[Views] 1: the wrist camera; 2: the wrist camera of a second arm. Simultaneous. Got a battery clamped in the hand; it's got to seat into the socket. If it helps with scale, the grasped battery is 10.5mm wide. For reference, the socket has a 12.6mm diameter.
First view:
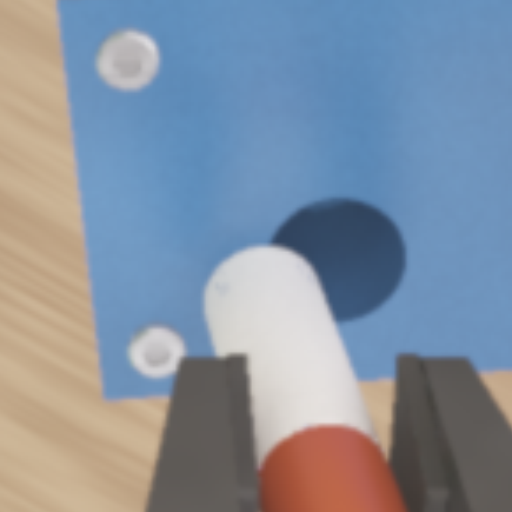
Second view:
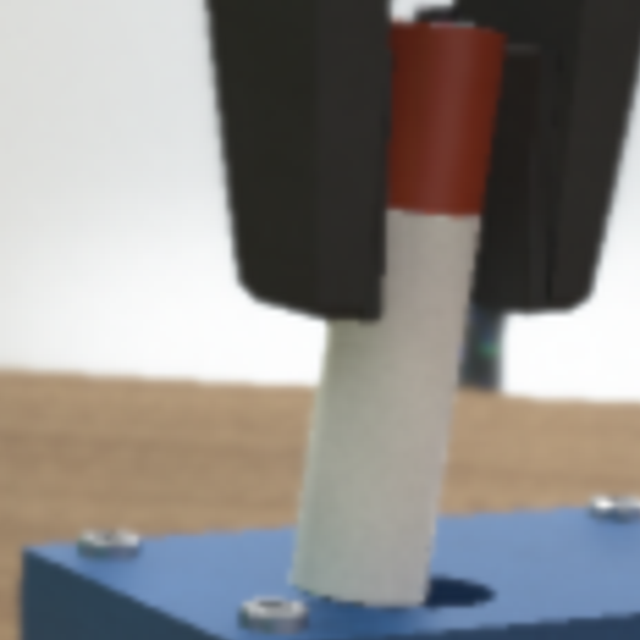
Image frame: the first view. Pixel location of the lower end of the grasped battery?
(260, 297)
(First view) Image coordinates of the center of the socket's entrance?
(336, 261)
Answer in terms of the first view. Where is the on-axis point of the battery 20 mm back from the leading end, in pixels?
(299, 412)
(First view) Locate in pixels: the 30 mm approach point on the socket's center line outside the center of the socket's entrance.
(368, 441)
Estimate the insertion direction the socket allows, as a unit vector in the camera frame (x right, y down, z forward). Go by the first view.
[0.00, -0.53, 0.85]
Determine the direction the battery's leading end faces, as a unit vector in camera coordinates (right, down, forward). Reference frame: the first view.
[-0.11, -0.53, 0.84]
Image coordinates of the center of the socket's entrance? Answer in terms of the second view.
(415, 590)
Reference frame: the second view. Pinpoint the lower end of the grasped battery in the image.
(356, 595)
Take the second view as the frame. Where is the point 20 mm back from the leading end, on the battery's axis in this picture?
(392, 339)
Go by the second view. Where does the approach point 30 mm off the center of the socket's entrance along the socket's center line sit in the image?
(431, 211)
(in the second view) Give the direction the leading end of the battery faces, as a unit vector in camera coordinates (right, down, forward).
[-0.12, 0.98, 0.15]
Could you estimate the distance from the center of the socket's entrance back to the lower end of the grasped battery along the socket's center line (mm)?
1
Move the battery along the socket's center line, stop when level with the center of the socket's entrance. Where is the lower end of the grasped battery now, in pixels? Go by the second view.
(356, 604)
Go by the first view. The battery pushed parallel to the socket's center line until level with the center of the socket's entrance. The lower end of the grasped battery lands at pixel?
(260, 293)
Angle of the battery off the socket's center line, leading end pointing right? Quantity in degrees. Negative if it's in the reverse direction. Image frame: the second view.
-6
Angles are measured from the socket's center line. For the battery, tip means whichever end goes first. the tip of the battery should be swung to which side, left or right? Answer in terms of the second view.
right
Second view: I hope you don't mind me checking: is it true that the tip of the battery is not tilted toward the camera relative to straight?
No
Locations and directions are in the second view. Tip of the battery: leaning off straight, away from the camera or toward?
Toward
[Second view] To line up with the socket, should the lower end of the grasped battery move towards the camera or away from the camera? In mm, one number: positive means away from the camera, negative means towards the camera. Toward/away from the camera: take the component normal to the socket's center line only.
6
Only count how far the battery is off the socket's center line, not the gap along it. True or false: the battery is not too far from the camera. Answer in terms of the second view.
True
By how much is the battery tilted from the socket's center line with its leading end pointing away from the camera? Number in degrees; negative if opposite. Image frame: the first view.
-1
